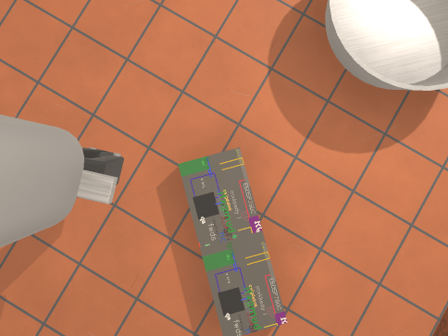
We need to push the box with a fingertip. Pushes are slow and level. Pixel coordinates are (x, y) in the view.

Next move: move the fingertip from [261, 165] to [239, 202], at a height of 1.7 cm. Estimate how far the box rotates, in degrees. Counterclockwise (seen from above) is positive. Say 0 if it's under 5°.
15

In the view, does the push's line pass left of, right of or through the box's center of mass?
Left of it

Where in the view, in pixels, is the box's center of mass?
[231, 239]

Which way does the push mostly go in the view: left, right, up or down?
down
